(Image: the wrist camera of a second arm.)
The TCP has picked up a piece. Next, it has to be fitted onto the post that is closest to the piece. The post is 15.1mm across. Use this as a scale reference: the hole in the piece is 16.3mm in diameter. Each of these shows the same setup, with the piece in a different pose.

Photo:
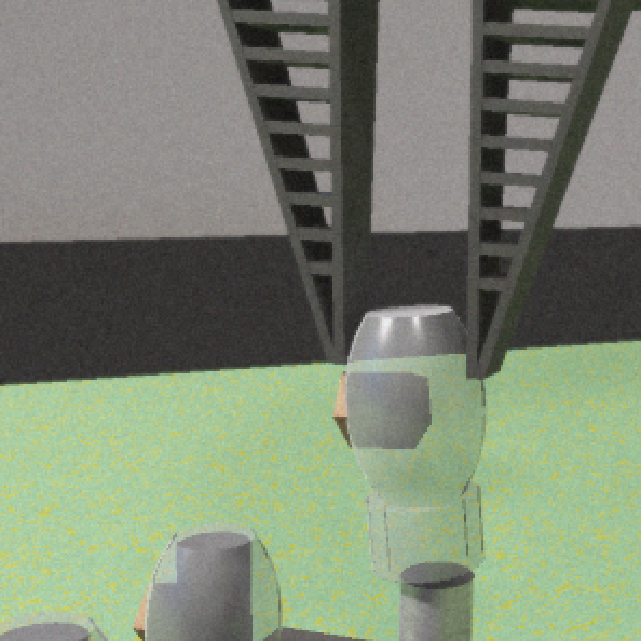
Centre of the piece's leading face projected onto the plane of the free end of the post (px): (428, 573)

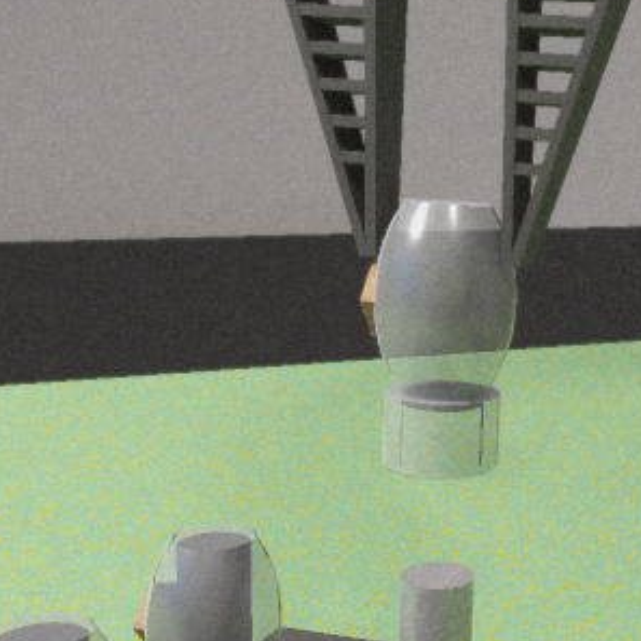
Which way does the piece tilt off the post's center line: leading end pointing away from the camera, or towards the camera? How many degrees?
0.0°
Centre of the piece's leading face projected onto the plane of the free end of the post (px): (437, 574)

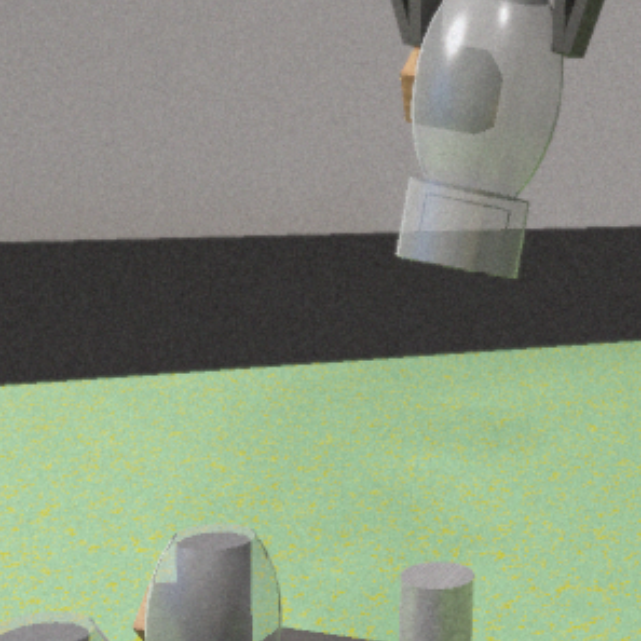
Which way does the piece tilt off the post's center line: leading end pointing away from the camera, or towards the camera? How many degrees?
Towards, 4.4°
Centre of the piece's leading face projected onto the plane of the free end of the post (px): (446, 585)

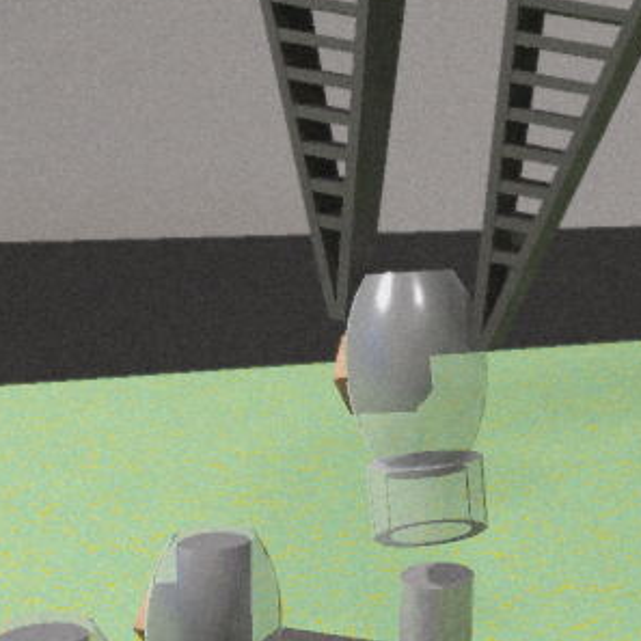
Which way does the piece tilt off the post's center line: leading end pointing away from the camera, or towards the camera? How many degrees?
Towards, 6.7°
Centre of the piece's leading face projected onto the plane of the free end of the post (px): (430, 580)

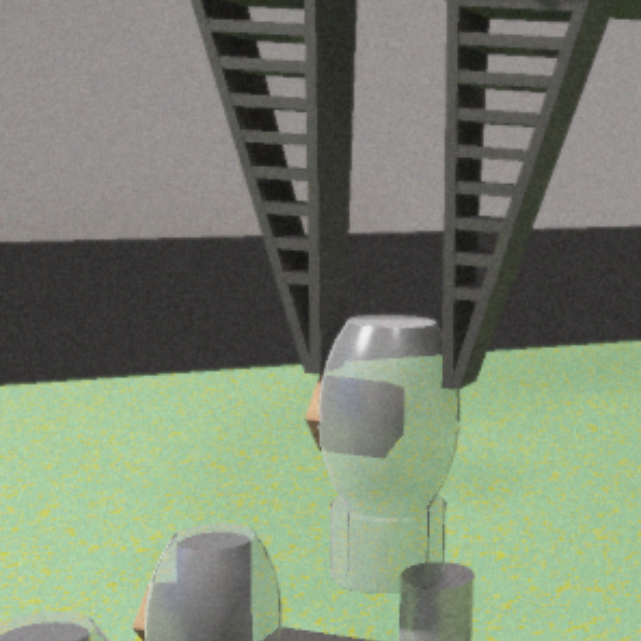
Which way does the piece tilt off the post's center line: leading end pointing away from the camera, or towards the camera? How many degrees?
Towards, 0.1°
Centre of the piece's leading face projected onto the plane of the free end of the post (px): (387, 573)

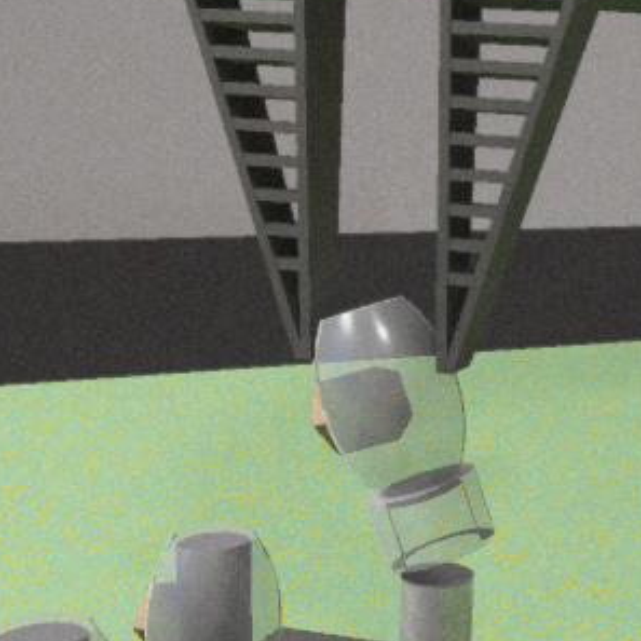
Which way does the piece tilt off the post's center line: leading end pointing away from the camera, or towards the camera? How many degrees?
Towards, 5.5°
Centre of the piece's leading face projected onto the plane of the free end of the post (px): (442, 571)
